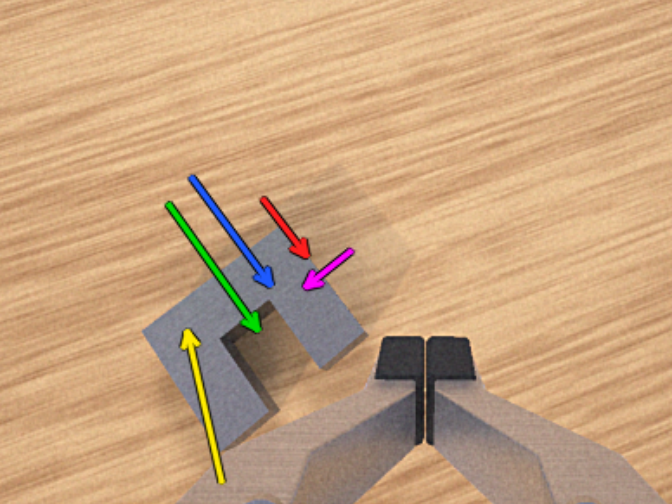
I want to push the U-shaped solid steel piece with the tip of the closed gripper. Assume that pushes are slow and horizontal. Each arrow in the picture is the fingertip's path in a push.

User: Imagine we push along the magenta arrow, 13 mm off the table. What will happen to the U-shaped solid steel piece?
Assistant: It slides along with almost no turn.
